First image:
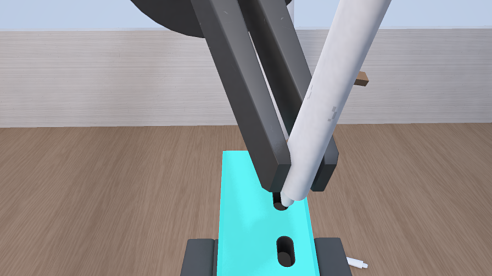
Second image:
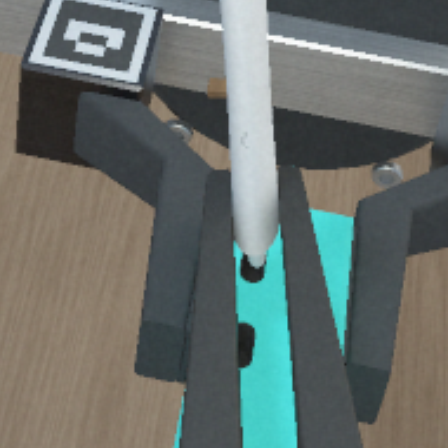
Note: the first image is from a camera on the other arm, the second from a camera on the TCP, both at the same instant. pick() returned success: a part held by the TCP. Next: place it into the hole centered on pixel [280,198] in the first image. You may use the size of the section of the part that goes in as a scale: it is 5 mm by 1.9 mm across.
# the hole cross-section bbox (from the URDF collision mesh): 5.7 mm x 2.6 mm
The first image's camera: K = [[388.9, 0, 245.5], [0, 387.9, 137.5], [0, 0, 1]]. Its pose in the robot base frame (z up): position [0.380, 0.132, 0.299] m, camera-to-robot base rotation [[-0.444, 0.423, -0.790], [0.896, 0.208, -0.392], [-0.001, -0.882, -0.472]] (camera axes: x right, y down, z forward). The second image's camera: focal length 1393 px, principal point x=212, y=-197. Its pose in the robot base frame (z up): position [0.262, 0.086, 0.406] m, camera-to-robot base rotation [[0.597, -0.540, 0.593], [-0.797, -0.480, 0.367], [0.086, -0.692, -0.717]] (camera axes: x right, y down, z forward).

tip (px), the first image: x=285, y=197
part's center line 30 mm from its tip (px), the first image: x=351, y=32
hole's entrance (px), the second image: x=240, y=344
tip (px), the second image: x=258, y=253
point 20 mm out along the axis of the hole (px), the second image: x=266, y=223
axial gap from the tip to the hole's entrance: 7.8 mm
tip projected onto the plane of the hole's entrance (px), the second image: x=248, y=298
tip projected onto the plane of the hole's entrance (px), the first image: x=282, y=225

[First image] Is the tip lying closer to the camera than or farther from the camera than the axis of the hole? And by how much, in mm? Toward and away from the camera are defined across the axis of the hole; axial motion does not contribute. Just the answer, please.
closer, 6.2 mm

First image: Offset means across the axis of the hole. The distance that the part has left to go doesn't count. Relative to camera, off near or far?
Near

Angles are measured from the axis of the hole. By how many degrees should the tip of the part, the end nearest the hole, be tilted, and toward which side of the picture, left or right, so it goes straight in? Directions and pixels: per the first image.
11° to the right

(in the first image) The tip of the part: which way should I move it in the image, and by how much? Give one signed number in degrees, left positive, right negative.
-11°

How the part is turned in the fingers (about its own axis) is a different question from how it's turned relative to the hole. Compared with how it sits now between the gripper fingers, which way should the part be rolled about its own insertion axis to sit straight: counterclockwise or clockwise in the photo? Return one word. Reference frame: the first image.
counterclockwise

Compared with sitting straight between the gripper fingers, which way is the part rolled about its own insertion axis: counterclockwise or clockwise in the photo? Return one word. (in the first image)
clockwise

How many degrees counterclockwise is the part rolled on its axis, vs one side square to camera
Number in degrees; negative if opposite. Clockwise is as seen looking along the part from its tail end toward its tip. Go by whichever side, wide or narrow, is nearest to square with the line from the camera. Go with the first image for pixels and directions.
22
